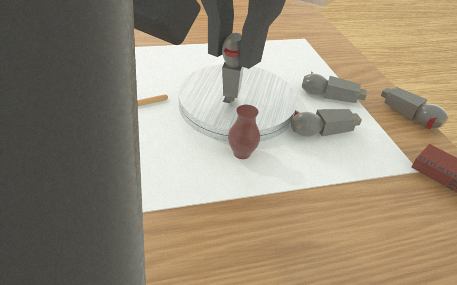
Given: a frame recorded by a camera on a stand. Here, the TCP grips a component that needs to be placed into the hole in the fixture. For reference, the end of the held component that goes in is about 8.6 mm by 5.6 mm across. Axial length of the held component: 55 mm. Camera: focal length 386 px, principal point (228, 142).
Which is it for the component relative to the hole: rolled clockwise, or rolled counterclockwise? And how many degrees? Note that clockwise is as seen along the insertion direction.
Hard to tell from this view: probably between 10.0 degrees clockwise and 29.0 degrees counterclockwise. I'd look again from closer, or from another side.

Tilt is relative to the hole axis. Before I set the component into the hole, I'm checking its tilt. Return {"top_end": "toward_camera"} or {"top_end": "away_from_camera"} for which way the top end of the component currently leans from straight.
{"top_end": "toward_camera"}

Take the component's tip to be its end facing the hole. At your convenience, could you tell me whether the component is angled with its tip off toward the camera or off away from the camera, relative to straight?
Away

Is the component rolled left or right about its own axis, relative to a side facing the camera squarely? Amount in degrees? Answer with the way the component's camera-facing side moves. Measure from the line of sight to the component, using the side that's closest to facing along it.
Can't tell exactly from this view: somewhere between 17.0 degrees left and 21.0 degrees right. I'd look again from closer, or from another side.

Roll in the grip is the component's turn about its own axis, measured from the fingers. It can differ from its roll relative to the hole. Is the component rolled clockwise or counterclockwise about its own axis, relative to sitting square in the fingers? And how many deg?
Can't tell exactly from this view: probably between 7.0 degrees clockwise and 32.0 degrees counterclockwise. A closer look or another angle would help.

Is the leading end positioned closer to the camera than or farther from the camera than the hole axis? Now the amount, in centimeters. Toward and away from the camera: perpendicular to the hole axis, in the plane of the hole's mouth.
farther, 0.08 cm

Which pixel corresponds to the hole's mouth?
(227, 99)

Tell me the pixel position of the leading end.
(231, 97)

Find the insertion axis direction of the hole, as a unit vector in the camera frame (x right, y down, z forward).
[-0.07, 0.76, 0.65]

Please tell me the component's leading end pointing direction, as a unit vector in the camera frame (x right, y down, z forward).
[-0.04, 0.68, 0.74]

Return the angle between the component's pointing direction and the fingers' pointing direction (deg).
11.4 degrees

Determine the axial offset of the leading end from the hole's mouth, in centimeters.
0.15 cm

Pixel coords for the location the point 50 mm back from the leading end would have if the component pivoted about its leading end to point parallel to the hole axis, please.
(237, 39)

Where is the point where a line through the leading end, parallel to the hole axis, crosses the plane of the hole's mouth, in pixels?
(231, 99)
